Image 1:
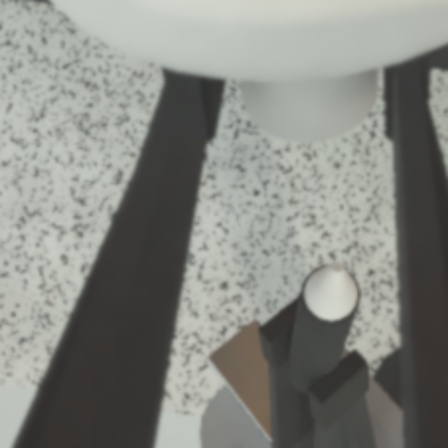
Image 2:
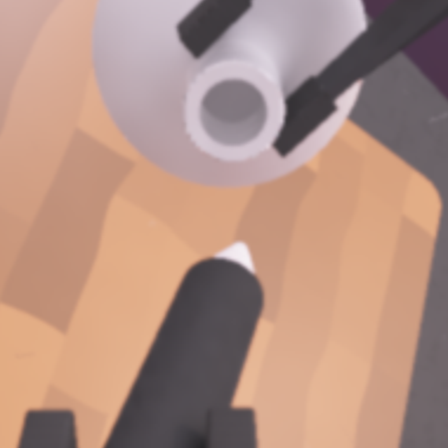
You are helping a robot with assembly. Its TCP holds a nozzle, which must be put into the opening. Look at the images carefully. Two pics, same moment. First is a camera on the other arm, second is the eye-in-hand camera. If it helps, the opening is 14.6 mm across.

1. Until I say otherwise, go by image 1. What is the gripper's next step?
Swing the nozzle's rear end 7° right and 10° toward the camera, pivoting on its tip. Shift the nozzle 2.6 mm left and 2.2 mm toward the camera. Then slide it straight in.

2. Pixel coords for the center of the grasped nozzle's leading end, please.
(337,267)

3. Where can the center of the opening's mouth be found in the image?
(310,89)

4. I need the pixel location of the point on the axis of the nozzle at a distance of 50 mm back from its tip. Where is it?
(318,340)

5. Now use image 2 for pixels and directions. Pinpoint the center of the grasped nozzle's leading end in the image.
(239,249)

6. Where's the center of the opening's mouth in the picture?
(233,113)

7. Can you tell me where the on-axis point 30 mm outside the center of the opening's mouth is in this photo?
(237,166)

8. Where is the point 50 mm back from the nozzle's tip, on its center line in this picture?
(173,420)

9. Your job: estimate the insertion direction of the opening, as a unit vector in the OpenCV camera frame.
[-0.01, -0.60, 0.80]

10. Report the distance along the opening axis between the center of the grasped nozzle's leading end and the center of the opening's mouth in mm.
58.1 mm

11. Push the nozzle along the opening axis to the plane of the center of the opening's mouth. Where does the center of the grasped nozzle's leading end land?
(232,129)

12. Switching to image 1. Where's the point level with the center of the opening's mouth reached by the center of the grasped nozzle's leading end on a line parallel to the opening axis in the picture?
(325,78)
